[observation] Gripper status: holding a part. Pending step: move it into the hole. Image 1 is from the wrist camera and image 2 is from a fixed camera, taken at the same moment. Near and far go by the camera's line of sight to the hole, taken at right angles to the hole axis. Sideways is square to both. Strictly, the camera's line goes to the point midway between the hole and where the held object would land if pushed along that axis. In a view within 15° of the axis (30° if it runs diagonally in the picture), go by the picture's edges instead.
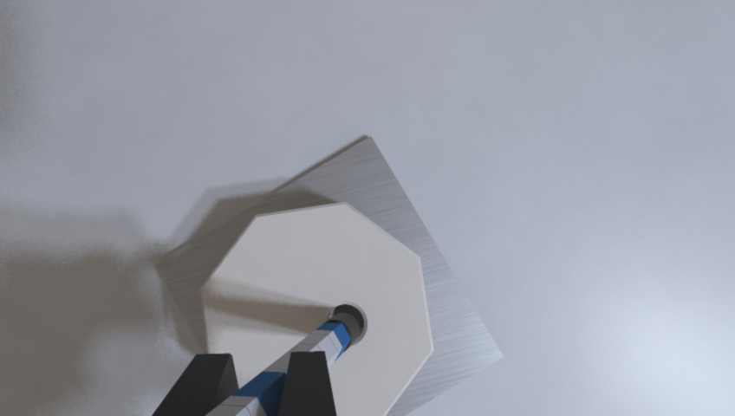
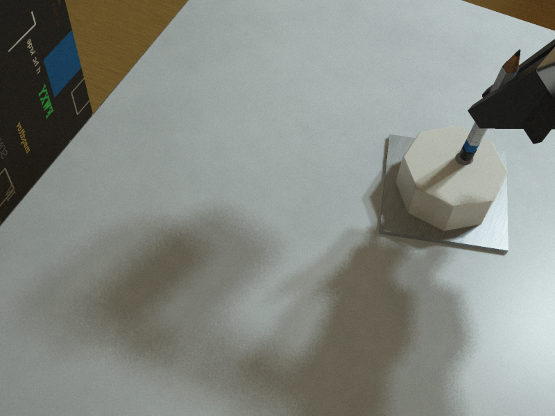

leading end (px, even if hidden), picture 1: x=344, y=328
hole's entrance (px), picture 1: x=344, y=323
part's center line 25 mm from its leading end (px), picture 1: x=319, y=350
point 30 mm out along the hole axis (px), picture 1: x=334, y=338
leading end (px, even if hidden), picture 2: x=465, y=155
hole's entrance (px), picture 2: x=463, y=157
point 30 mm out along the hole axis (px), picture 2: x=475, y=128
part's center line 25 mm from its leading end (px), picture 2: x=475, y=137
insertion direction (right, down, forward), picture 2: [-0.04, 0.57, 0.82]
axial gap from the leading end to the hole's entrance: 3.1 mm
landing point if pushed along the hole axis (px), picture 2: x=464, y=158
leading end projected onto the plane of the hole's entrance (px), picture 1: x=344, y=327

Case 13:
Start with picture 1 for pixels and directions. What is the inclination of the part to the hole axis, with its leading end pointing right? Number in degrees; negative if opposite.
9

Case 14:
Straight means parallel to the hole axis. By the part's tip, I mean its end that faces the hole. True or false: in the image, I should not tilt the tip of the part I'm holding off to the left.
False

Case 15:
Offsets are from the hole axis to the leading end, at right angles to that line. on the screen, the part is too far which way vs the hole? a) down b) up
a

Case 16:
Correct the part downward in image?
No

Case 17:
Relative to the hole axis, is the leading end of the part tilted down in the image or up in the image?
up

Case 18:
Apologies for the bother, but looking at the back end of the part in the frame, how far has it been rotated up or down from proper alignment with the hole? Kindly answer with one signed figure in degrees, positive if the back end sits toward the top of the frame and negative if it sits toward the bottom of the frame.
-5°
